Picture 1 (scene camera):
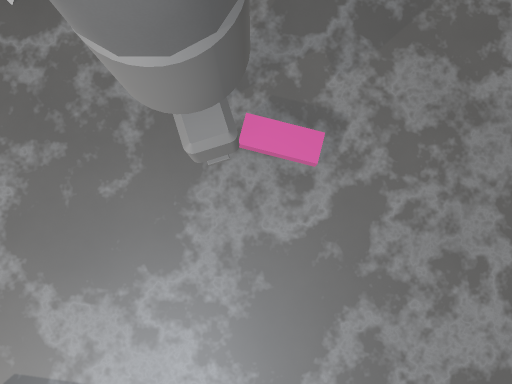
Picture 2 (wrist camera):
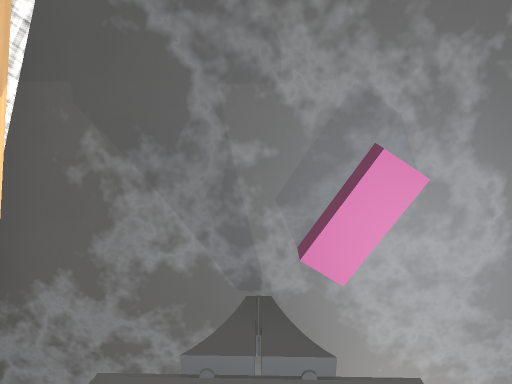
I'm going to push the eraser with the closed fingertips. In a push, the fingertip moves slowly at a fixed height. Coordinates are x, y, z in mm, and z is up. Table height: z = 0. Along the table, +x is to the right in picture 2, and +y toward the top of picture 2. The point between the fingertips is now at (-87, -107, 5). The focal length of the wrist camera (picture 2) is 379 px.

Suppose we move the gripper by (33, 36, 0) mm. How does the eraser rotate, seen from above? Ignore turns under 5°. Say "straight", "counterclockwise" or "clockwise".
straight
